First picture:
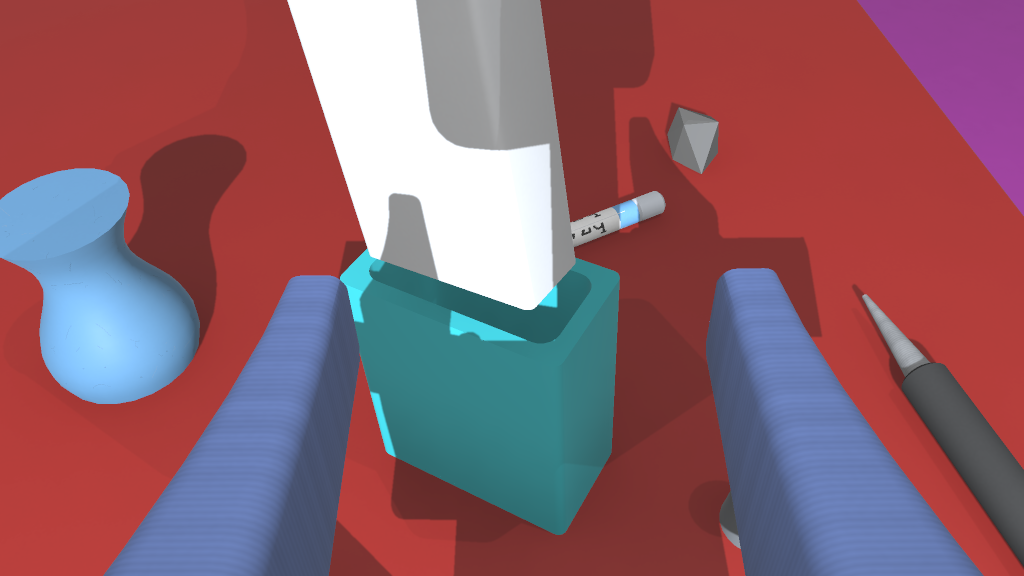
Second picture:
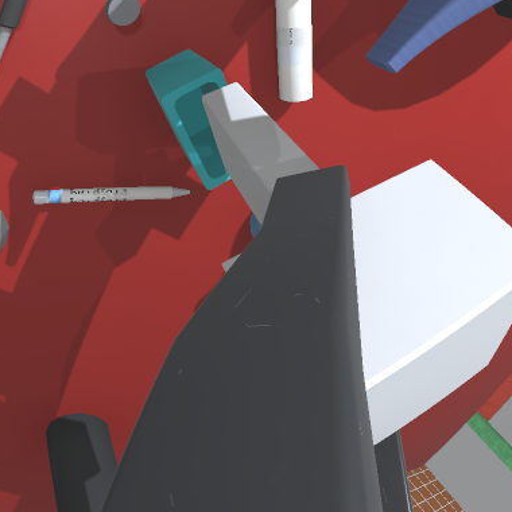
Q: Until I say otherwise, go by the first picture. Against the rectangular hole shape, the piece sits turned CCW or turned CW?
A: CW

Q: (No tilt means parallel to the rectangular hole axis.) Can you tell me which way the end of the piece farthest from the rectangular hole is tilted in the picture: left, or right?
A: Left

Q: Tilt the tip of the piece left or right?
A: Left

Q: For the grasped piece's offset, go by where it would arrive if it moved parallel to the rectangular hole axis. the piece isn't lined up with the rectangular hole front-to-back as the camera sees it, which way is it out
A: forward, toward the camera

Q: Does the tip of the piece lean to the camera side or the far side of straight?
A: It leans to the camera side, by 5.8°.

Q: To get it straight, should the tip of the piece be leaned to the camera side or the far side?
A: Lean it 5.8° to the far side.

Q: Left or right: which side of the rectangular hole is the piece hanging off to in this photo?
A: left
